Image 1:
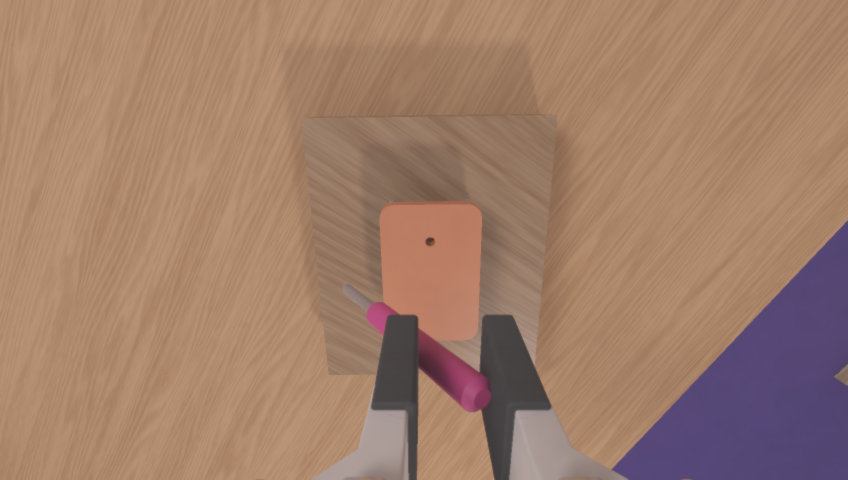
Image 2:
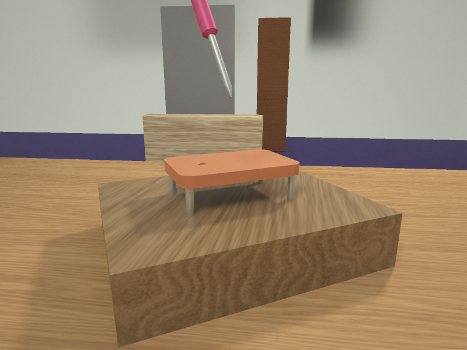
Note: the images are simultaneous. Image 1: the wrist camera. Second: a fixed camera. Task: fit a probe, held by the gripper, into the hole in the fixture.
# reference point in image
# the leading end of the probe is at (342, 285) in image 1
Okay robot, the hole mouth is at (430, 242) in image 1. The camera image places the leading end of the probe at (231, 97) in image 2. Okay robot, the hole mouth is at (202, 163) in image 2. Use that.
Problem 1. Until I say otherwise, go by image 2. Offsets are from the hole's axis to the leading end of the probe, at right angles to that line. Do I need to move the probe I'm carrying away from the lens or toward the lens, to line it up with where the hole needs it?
I need to move it away from the lens.
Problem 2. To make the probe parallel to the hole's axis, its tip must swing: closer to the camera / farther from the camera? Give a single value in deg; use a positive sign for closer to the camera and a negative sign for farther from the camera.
-26.4
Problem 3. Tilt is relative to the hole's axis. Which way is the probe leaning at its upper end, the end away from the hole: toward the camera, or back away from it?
Back away from it
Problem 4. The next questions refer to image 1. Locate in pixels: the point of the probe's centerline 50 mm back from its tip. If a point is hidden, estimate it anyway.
(390, 324)
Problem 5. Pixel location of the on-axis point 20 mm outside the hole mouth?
(430, 255)
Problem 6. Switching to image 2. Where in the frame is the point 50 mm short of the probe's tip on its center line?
(204, 16)
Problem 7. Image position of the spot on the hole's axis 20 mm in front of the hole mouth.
(201, 133)
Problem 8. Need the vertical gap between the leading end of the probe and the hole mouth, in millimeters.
44.1 mm
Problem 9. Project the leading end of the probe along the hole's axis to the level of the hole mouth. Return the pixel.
(231, 178)
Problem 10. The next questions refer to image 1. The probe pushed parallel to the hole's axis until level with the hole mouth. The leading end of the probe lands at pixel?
(358, 250)
